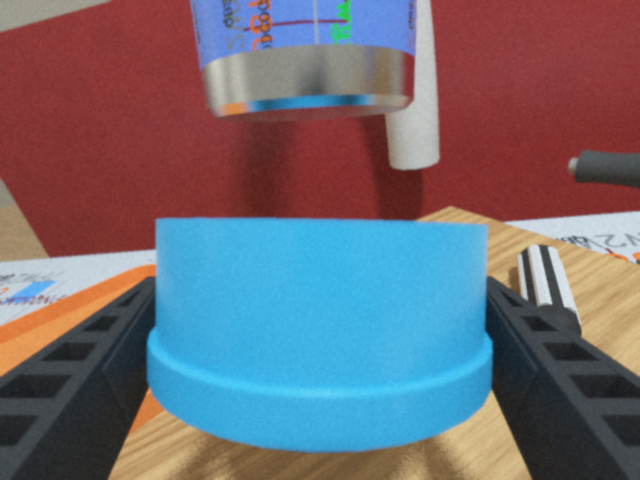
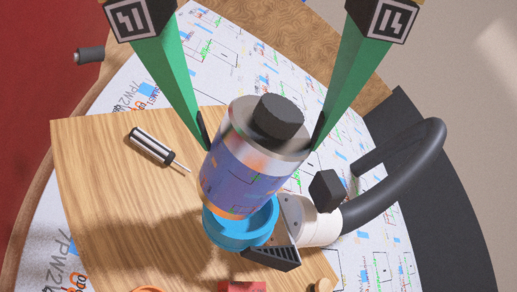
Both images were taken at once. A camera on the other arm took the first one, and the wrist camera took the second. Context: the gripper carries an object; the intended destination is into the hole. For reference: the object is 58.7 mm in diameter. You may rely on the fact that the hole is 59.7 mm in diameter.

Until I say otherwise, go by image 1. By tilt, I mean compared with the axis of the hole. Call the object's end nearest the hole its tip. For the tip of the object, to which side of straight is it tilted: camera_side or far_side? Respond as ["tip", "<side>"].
["tip", "far_side"]
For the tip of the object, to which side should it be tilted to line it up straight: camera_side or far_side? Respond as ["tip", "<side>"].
["tip", "camera_side"]
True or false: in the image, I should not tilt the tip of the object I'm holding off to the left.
False
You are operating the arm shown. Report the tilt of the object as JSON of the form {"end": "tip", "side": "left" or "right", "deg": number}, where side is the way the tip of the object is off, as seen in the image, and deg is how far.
{"end": "tip", "side": "right", "deg": 4}
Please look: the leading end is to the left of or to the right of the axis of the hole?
Left
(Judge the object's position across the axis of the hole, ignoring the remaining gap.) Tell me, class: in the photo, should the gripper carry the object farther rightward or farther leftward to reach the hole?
It should carry it farther rightward.
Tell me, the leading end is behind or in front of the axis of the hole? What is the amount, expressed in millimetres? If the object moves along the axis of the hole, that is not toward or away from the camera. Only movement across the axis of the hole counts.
Behind, 14.9 mm
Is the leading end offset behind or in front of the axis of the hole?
Behind
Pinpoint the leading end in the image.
(311, 115)
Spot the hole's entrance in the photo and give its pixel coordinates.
(321, 223)
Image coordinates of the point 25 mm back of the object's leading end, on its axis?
(305, 17)
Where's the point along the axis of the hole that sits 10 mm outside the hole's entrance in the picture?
(322, 184)
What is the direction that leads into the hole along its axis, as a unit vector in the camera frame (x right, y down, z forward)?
[-0.02, 1.00, 0.03]
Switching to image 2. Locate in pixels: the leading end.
(229, 189)
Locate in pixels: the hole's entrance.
(241, 204)
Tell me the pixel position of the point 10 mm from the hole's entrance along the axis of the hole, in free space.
(242, 198)
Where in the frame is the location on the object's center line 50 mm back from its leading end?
(255, 151)
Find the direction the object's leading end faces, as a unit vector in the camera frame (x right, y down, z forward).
[-0.44, 0.66, 0.61]
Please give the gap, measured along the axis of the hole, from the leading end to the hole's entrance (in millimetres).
32.2 mm
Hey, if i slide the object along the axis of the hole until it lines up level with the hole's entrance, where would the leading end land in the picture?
(227, 209)
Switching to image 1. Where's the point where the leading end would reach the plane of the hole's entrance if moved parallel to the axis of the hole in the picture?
(309, 224)
